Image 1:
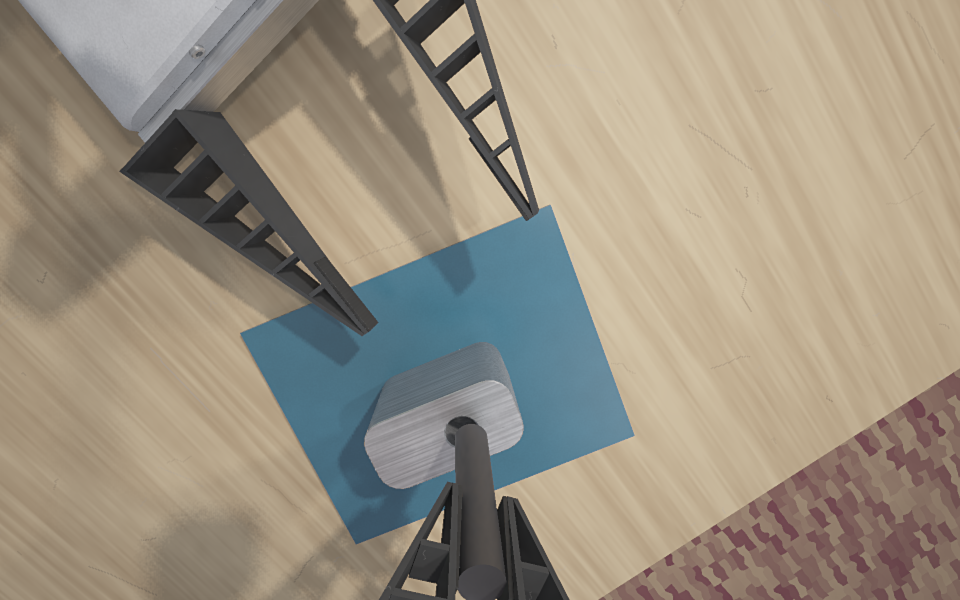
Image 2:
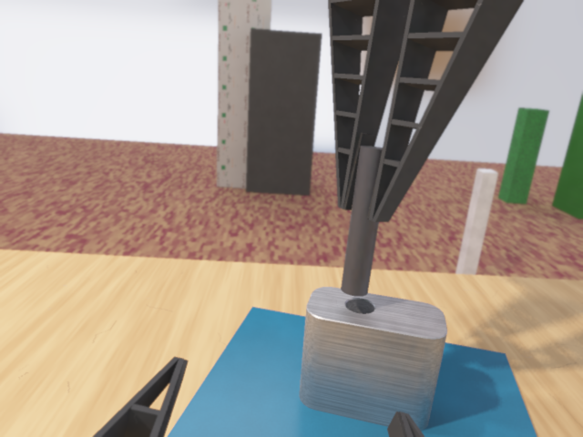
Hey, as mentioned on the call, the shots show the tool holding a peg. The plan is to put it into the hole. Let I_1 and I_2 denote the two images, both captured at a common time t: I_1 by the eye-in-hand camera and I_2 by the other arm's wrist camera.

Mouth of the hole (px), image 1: (462, 432)
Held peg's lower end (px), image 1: (471, 438)
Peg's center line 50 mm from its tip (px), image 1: (478, 539)
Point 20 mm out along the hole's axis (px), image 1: (463, 460)
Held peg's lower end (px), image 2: (354, 290)
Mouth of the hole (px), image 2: (360, 305)
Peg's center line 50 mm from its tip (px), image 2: (370, 182)
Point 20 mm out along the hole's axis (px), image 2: (365, 265)
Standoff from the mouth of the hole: 0.71 cm
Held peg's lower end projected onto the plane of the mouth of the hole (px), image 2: (352, 304)
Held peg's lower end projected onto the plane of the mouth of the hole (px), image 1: (470, 429)
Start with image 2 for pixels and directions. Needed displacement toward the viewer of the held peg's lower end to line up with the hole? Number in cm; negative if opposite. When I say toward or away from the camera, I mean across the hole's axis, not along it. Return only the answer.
0.01
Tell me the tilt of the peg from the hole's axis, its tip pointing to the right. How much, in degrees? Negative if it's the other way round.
-1.3
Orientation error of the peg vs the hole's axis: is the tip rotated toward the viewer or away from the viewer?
Toward
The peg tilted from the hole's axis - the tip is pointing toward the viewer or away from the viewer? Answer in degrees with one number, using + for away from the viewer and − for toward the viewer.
-4.0
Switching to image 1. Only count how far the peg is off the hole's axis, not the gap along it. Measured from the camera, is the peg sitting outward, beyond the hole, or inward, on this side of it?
Inward
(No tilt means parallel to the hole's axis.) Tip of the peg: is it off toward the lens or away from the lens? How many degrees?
Toward the lens, 4.2°
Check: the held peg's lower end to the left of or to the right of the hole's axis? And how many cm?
Right, 0.33 cm
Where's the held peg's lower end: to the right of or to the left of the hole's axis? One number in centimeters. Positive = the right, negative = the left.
0.33
